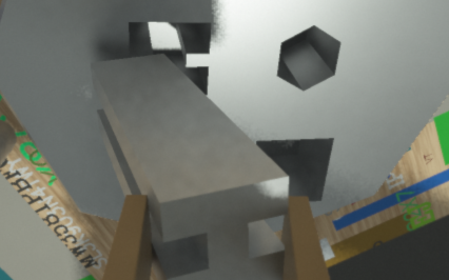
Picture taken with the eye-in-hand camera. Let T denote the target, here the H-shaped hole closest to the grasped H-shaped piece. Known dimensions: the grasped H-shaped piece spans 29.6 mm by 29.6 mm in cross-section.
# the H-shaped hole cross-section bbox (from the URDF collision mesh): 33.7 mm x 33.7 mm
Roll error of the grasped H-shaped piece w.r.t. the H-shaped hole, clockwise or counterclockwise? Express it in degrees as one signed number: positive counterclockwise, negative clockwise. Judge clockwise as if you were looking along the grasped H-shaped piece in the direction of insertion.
4
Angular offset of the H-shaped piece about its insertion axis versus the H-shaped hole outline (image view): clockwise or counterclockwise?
counterclockwise
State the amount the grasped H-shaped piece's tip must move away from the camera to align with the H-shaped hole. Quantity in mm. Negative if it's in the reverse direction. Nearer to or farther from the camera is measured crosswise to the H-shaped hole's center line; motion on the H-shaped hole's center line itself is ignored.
-7
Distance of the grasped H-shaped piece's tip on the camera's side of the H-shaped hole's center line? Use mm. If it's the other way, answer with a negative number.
-7
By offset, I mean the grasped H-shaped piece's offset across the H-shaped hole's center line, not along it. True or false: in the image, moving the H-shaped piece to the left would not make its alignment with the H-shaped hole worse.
False
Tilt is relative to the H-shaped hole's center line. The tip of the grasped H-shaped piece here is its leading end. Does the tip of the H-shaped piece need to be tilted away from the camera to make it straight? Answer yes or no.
no
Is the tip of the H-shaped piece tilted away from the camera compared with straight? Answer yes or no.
yes
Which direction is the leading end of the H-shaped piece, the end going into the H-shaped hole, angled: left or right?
left
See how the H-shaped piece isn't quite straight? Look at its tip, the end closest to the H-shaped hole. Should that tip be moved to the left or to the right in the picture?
Right
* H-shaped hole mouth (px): (169, 60)
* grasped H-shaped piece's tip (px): (131, 93)
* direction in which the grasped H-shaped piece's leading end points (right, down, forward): [-0.33, -0.38, 0.86]
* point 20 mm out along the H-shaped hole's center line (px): (174, 81)
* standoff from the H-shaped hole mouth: 11 mm
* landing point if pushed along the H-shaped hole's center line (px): (130, 81)
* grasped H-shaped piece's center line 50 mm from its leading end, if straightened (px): (135, 161)
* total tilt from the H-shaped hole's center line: 13°
